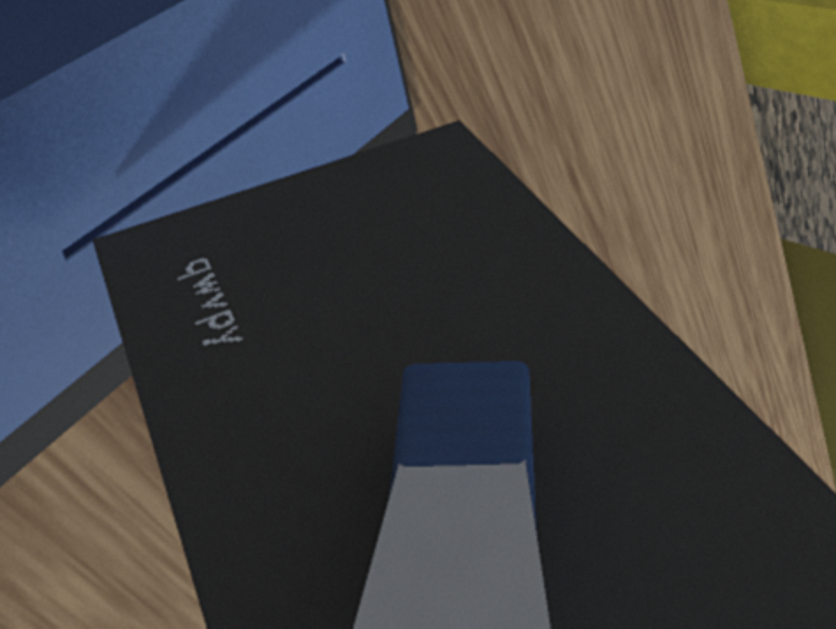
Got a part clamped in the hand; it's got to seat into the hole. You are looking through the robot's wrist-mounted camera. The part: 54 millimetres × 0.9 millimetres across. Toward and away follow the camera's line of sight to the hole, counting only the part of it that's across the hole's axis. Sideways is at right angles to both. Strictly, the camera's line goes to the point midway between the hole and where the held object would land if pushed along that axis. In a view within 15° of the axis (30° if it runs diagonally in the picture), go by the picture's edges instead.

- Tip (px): (291, 176)
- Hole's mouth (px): (222, 143)
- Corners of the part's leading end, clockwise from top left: (103, 234), (451, 121), (451, 126), (104, 240)
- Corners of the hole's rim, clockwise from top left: (69, 246), (339, 57), (341, 64), (72, 255)
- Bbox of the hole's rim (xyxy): [69, 57, 341, 255]
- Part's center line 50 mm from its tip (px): (453, 426)
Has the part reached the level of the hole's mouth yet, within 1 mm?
No
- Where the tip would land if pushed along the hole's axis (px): (218, 150)
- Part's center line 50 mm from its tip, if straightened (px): (595, 280)
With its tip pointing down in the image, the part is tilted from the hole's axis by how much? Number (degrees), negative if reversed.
-21
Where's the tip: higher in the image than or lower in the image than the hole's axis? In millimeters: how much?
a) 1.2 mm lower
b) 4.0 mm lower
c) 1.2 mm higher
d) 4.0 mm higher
a
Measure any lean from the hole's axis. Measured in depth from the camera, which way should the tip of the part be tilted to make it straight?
Toward the camera
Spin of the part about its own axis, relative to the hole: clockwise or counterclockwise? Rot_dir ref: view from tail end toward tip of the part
Clockwise
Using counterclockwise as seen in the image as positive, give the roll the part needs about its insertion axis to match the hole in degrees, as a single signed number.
6
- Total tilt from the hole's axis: 26°
